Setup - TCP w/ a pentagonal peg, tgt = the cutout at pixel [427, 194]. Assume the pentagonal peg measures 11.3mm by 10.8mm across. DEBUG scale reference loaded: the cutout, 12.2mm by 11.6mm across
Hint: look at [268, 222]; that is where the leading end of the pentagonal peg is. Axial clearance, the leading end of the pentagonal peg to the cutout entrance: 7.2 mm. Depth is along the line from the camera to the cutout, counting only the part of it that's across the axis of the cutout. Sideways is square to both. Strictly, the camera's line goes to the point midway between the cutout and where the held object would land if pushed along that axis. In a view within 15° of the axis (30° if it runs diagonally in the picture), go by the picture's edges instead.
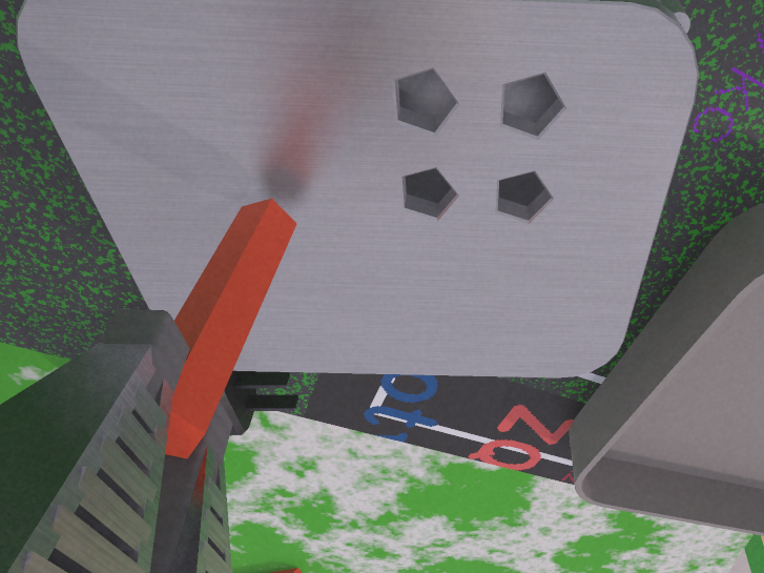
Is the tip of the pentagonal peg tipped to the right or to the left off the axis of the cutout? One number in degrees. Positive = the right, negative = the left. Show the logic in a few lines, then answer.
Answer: Tip at [268, 222]
50 mm back along its center line: [185, 387]
If it were straight, that would be at [196, 409]
The difference has a component of 12.4 px to the left
At about 7.03 px/mm, that's 12.4 / 7.03 = 1.8 mm
Its back end leans asin(1.8 / 50) = 2° that way, so its tip points to the right
Answer: +2
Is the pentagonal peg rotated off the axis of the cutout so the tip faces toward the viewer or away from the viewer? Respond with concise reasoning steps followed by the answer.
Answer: Tip at [268, 222]
50 mm back along its center line: [185, 387]
If it were straight, that would be at [196, 409]
The difference has a component of 18.6 px toward the viewer
At about 3.77 px/mm, that's 18.6 / 3.77 = 4.9 mm
Its back end leans asin(4.9 / 50) = 6° that way, so its tip points away from the viewer
Answer: Away
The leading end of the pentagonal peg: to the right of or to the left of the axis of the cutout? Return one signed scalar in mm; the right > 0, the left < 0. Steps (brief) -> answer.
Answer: Tip at [268, 222], cutout at [427, 194]
Gap along the axis ≈ 7.2 mm
Pushed straight in, it lands at [276, 203]
Its miss has a component of 144.8 px to the left
Scale that way ≈ 4.78 px/mm
Offset = 144.8 / 4.78 = 30.3 mm
Answer: -30.3
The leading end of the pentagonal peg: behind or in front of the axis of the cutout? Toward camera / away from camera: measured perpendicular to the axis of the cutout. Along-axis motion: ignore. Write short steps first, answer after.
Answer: Tip at [268, 222], cutout at [427, 194]
Gap along the axis ≈ 7.2 mm
Pushed straight in, it lands at [276, 203]
Its miss has a component of 53.7 px away from the viewer
Scale that way ≈ 3.86 px/mm
Offset = 53.7 / 3.86 = 13.9 mm
Answer: Behind
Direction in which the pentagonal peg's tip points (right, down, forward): [-0.01, -0.69, 0.73]
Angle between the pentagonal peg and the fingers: 11 degrees
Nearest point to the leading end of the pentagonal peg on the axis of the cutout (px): [425, 214]
